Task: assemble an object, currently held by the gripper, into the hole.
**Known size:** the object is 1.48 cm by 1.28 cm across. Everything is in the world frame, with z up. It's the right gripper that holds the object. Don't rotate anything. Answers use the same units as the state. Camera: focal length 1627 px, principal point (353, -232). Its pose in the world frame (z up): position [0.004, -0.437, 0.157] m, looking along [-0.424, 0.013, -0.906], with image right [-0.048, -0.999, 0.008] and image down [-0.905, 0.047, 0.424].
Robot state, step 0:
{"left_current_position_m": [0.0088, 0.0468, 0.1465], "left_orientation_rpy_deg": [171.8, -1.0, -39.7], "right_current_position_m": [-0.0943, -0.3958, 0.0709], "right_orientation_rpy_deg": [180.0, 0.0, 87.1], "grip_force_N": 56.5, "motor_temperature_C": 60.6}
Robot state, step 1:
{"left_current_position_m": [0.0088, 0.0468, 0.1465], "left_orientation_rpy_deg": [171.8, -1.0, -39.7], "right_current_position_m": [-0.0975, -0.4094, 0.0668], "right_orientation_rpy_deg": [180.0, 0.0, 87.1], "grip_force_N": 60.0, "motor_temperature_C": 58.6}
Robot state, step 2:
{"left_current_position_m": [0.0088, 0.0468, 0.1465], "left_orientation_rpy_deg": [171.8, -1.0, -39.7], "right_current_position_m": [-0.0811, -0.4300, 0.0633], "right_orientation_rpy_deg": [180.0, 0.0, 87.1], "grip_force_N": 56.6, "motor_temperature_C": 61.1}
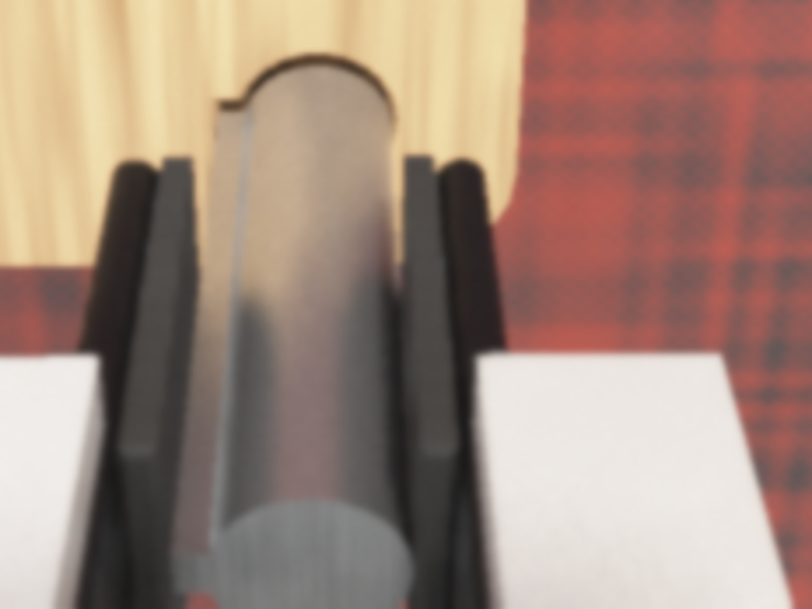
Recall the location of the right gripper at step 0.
[-0.0943, -0.3958, 0.0709]
